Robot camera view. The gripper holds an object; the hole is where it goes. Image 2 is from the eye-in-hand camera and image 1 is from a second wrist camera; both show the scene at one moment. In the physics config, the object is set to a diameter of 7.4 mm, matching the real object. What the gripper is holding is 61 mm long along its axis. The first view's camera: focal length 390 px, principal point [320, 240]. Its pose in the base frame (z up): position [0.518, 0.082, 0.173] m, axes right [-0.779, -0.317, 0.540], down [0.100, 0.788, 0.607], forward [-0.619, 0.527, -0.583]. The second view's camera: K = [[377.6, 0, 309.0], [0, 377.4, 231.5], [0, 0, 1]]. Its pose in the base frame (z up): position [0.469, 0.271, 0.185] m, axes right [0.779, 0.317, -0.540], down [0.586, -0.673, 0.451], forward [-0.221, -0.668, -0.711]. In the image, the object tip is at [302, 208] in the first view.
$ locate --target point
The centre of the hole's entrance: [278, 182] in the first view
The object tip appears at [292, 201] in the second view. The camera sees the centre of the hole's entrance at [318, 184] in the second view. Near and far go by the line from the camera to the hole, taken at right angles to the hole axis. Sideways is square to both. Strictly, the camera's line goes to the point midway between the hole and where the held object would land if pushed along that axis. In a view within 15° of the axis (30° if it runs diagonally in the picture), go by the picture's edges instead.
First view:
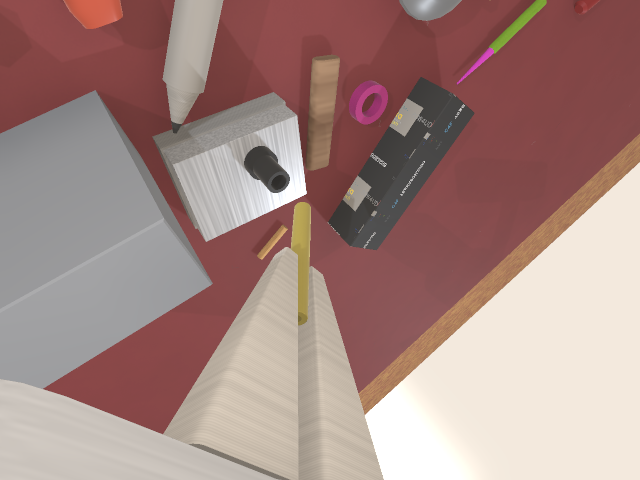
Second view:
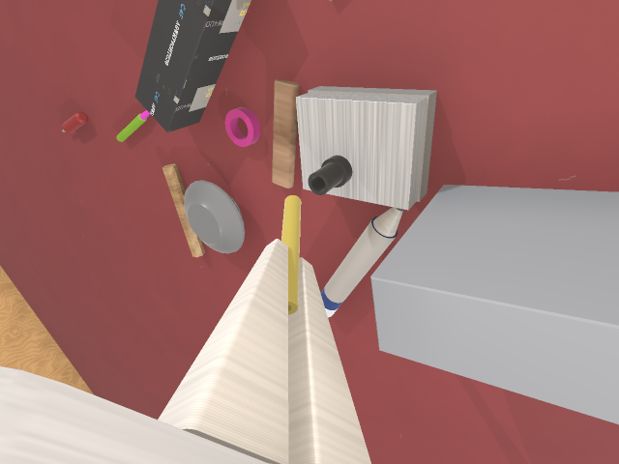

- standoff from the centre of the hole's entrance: 22.2 mm
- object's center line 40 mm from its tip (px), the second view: [289, 263]
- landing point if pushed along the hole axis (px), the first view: [278, 182]
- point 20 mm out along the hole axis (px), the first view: [300, 206]
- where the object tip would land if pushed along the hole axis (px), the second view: [318, 184]
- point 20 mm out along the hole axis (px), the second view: [295, 199]
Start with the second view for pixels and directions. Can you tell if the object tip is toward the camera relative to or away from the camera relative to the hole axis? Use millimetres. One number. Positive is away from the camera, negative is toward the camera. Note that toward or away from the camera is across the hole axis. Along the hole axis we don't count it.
-0.2
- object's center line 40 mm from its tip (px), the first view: [298, 272]
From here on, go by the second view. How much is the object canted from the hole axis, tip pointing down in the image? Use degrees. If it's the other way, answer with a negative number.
-26.7
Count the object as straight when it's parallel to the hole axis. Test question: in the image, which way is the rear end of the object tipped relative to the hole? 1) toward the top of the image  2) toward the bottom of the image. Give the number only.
2
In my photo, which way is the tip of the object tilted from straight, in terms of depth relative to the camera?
Away from the camera
